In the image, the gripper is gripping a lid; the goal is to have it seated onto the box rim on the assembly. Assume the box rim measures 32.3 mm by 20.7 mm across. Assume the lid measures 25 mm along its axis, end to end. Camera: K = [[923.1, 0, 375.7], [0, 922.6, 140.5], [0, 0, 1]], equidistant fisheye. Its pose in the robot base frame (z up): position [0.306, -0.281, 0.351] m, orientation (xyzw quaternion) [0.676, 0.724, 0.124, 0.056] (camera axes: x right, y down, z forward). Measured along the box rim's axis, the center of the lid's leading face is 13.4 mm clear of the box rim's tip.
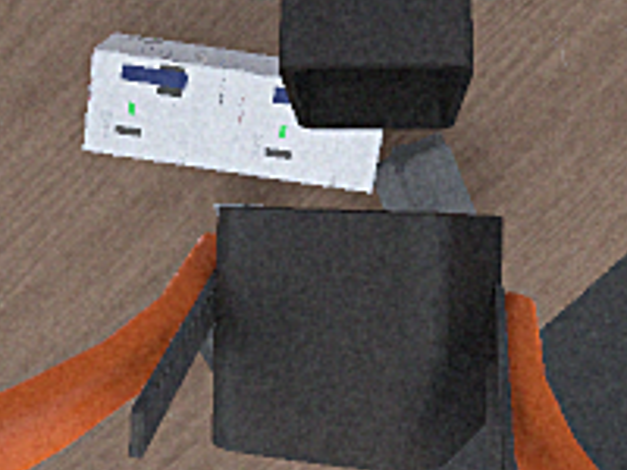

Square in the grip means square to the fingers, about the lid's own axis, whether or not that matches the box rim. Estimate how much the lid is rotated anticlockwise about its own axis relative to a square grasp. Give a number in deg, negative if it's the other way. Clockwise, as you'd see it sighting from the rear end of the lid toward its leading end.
17

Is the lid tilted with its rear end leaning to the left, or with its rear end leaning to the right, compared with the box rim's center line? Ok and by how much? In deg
2° left

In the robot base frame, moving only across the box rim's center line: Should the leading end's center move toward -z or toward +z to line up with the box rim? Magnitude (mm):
1.9 mm -z

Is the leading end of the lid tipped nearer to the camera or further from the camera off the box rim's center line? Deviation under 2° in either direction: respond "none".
nearer

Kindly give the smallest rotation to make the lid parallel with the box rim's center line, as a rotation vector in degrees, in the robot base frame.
[0, -7, 1]

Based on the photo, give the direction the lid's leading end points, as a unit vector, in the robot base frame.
[-0.94, -0.01, -0.33]

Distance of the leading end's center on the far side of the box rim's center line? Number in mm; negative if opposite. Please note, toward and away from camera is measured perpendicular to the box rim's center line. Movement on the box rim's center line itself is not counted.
-2.1

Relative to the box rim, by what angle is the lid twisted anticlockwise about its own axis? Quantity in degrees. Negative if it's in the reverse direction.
18

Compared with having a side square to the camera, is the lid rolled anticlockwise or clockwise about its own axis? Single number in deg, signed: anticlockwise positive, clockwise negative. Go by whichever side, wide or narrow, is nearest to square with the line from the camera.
18

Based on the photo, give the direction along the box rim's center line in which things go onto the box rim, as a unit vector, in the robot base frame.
[-0.90, -0.03, -0.44]
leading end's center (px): (374, 211)
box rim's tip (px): (376, 101)
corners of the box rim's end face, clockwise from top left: (275, 64), (477, 64), (452, 130), (300, 130)
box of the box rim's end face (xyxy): [275, 64, 477, 130]
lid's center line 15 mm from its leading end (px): (370, 341)
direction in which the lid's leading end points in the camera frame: [0.03, -1.00, 0.08]
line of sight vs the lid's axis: 90°
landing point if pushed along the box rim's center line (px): (374, 97)
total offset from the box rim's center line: 2.1 mm
